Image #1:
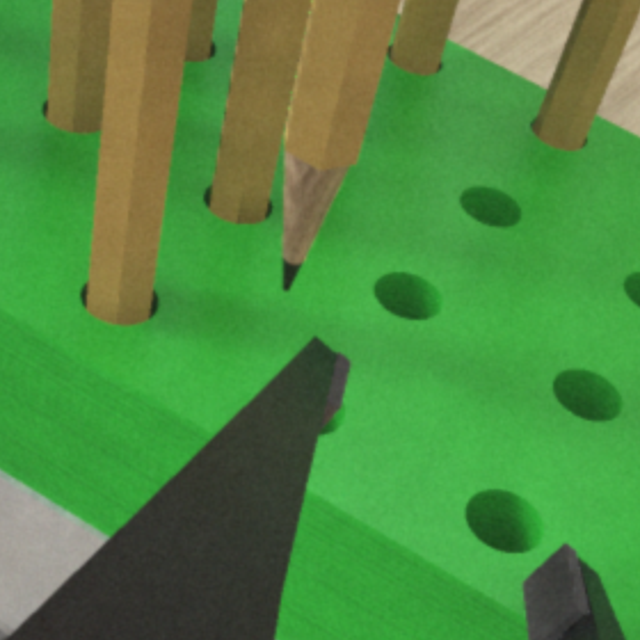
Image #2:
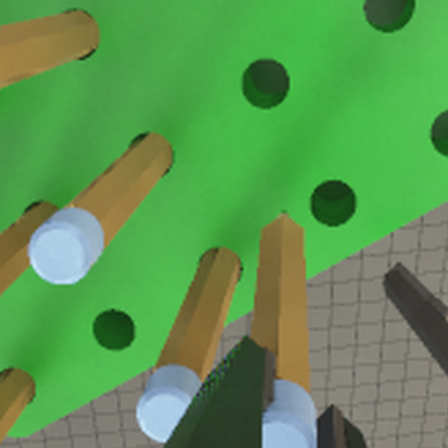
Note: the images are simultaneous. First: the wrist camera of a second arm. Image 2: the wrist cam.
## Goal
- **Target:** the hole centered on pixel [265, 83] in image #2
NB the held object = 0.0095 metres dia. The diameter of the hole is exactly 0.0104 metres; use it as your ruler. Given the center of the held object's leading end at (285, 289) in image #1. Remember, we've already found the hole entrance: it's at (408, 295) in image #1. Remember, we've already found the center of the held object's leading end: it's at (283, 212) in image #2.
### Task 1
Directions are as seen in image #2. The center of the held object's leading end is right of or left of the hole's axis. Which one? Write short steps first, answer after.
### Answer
Leading end at (283, 212), hole at (265, 83)
Gap along the axis ≈ 10.9 mm
Pushed straight in, it lands at (285, 202)
Its miss has a component of 23.2 px right
Scale that way ≈ 4.61 px/mm
Offset = 23.2 / 4.61 = 5.0 mm
Answer: right

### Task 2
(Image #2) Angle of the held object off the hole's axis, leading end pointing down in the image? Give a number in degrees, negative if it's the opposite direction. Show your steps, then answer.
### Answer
Leading end at (283, 212)
50 mm back along its center line: (281, 282)
If it were straight, that would be at (271, 274)
The difference has a component of 7.6 px down in the image
At about 5.7 px/mm, that's 7.6 / 5.7 = 1.3 mm
Its back end leans asin(1.3 / 50) = 1° that way, so its leading end points up in the image
Answer: -1

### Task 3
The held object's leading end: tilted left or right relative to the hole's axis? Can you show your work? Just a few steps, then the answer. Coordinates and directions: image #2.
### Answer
Leading end at (283, 212)
50 mm back along its center line: (281, 282)
If it were straight, that would be at (271, 274)
The difference has a component of 10.0 px right
At about 5.85 px/mm, that's 10.0 / 5.85 = 1.7 mm
Its back end leans asin(1.7 / 50) = 2° that way, so its leading end points left
Answer: left

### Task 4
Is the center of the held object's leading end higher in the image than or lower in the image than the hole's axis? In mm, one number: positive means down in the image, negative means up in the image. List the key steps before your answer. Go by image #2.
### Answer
Leading end at (283, 212), hole at (265, 83)
Gap along the axis ≈ 10.9 mm
Pushed straight in, it lands at (285, 202)
Its miss has a component of 118.3 px down in the image
Scale that way ≈ 4.72 px/mm
Offset = 118.3 / 4.72 = 25.1 mm
Answer: 25.1
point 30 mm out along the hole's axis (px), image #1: (470, 115)
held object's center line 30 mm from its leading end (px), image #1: (335, 85)
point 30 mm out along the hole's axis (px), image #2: (256, 100)
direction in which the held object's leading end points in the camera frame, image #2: [0.07, -0.43, 0.90]
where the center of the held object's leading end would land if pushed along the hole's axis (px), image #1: (270, 351)
